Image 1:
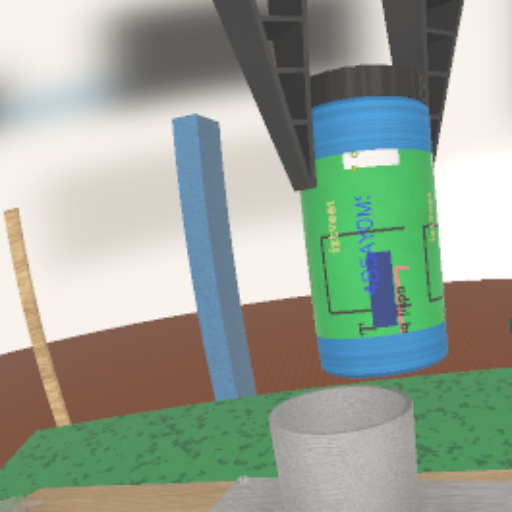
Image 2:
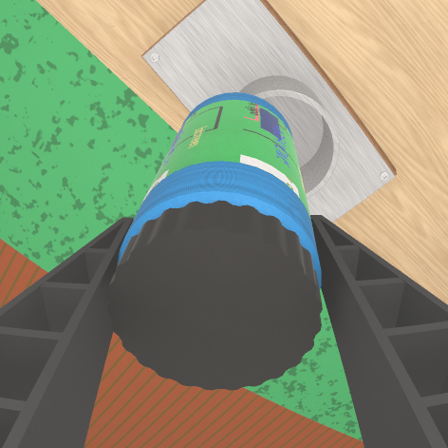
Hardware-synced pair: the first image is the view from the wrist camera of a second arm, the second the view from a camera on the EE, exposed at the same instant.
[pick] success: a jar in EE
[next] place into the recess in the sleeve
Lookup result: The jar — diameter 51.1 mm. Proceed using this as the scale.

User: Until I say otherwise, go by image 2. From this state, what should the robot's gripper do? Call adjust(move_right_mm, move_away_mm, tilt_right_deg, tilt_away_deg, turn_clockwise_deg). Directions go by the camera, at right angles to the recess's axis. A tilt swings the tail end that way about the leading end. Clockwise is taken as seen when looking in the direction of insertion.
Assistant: adjust(20.1, 5.0, -1, -3, 0)
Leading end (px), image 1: [385, 361]
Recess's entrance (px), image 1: [340, 407]
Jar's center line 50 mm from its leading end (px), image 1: [372, 237]
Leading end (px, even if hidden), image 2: [235, 147]
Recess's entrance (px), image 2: [279, 150]
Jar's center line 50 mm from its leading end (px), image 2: [229, 197]
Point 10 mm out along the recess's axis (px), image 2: [280, 156]
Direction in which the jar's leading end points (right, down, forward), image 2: [0.09, -0.35, 0.93]
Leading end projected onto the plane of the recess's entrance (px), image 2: [237, 138]
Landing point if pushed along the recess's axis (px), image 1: [387, 396]

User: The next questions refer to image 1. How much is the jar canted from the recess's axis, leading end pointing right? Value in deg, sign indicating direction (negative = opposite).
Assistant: 2

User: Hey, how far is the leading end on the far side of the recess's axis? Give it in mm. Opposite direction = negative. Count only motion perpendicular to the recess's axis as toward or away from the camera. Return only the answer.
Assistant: 7.1
